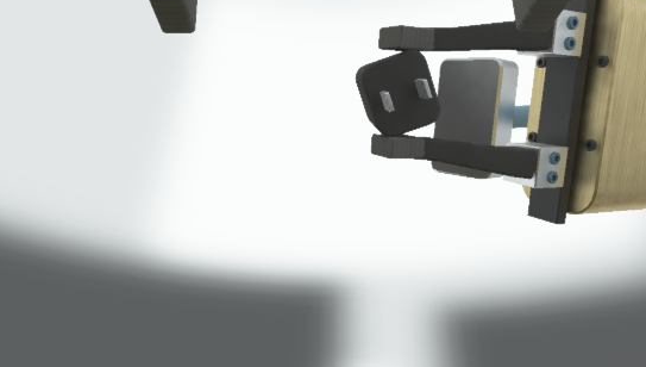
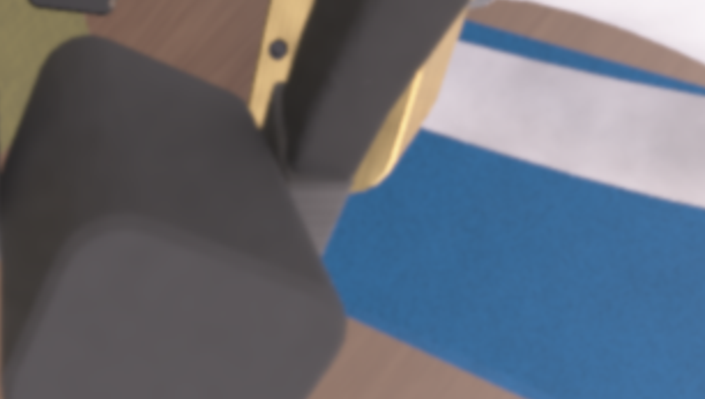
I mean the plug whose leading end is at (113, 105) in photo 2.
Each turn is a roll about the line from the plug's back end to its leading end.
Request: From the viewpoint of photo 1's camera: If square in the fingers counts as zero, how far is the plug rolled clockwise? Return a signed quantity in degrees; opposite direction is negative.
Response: -22
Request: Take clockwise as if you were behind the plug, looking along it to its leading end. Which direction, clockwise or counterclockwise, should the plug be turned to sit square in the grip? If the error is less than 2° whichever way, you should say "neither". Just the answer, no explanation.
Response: counterclockwise
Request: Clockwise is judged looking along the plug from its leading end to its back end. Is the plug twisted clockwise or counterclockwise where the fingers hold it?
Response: counterclockwise
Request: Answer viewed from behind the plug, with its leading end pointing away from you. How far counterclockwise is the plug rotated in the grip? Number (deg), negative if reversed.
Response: -22
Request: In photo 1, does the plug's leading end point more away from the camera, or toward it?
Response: toward
